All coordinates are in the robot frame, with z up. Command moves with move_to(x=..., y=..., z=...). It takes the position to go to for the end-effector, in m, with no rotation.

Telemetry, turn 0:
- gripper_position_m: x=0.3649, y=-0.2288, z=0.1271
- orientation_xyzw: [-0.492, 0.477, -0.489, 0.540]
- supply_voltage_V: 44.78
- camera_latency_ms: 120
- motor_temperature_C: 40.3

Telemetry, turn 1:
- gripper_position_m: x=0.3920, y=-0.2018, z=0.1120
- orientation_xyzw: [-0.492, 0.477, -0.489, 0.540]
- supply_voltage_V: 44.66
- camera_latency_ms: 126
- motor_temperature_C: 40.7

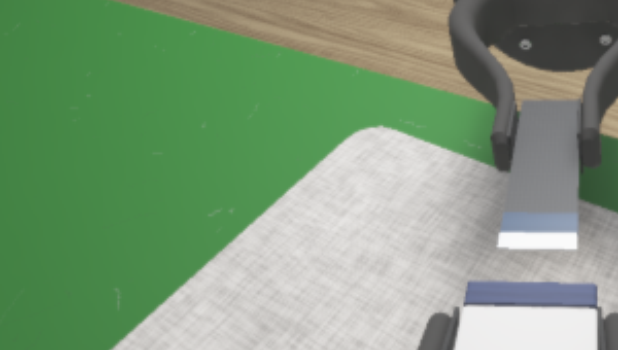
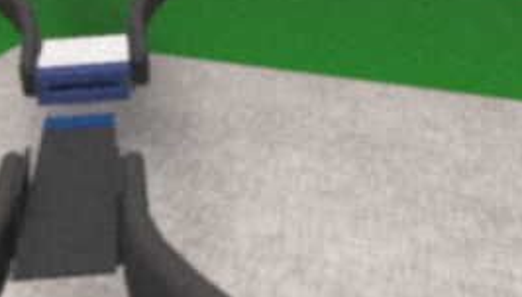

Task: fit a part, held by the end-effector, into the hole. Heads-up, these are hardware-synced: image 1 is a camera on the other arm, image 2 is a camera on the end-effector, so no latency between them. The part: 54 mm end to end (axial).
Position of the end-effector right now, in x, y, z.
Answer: x=0.3920, y=-0.2018, z=0.1120

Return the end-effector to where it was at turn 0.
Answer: move_to(x=0.3649, y=-0.2288, z=0.1271)
